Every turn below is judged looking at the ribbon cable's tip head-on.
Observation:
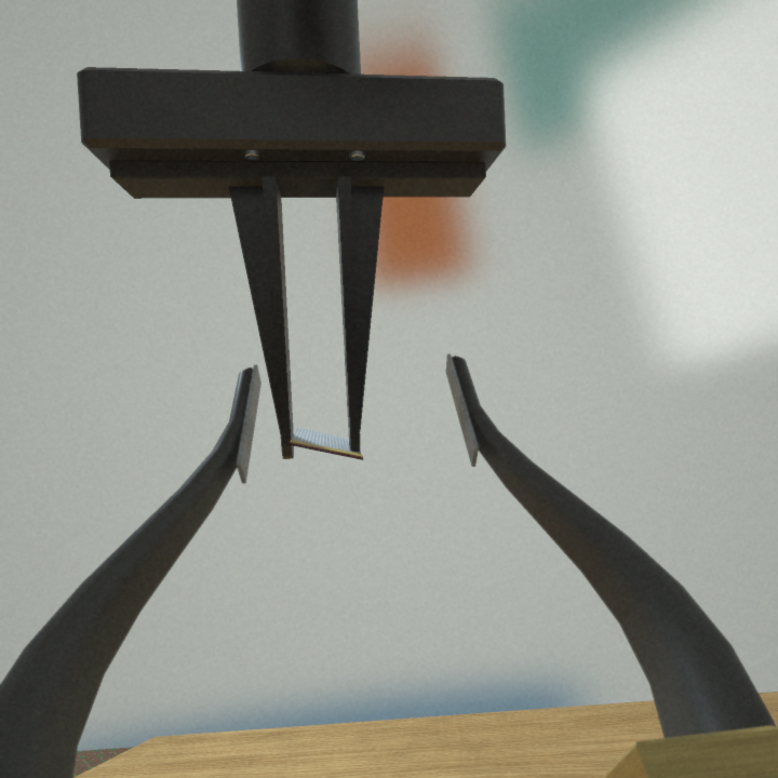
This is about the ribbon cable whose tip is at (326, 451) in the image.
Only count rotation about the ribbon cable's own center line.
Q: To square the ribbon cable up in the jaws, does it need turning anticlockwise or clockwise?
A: Anticlockwise
